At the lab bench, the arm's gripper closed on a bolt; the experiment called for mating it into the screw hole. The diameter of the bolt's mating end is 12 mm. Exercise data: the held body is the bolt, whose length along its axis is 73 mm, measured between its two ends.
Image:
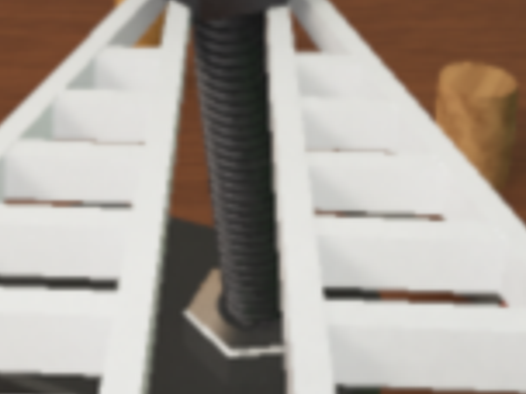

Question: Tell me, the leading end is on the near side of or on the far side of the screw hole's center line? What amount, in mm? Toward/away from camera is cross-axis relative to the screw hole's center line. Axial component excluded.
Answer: 0 mm
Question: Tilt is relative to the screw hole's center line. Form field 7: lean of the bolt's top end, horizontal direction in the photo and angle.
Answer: Left, 5°
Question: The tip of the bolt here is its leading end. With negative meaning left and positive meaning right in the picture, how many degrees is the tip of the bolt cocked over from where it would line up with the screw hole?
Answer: 5°
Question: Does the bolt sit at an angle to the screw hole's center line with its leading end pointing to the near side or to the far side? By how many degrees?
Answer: 17 deg to the far side
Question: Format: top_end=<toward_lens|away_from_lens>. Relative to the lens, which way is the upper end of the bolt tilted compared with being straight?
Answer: top_end=toward_lens
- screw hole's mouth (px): (255, 305)
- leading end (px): (259, 294)
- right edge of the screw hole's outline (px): (294, 308)
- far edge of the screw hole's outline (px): (256, 280)
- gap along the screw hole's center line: 2 mm
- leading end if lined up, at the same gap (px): (255, 295)
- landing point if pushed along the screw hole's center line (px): (259, 304)
